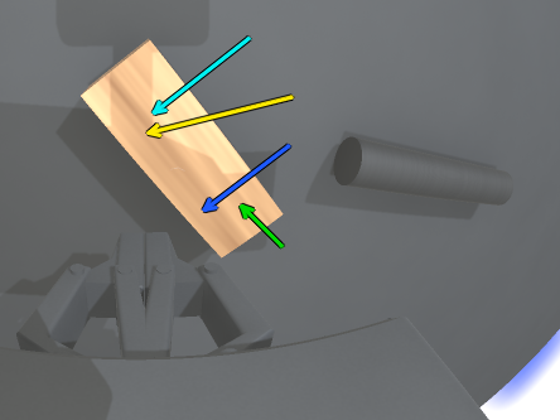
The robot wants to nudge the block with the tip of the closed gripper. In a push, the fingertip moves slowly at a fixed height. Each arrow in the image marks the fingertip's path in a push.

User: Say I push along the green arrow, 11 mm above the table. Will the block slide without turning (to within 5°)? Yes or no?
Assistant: Yes
